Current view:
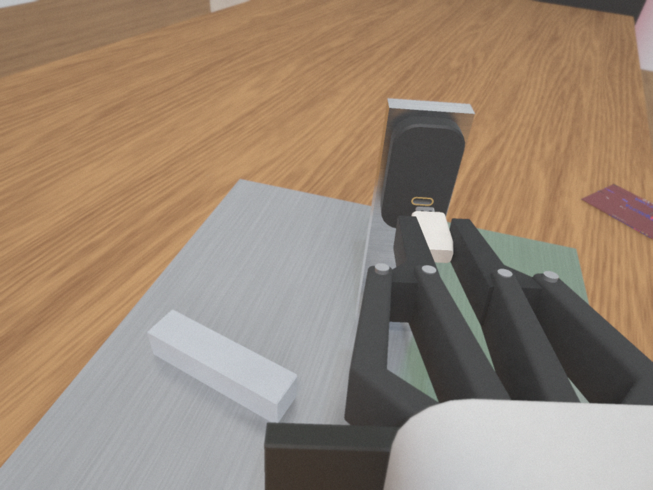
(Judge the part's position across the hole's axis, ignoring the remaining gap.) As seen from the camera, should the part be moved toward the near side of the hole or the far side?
far
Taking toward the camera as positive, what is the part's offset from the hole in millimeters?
2.0 mm
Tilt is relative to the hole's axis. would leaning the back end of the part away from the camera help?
no
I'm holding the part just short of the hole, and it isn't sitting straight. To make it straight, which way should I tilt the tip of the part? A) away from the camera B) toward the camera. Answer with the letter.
A
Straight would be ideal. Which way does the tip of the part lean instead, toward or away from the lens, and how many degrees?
Toward the lens, 2°
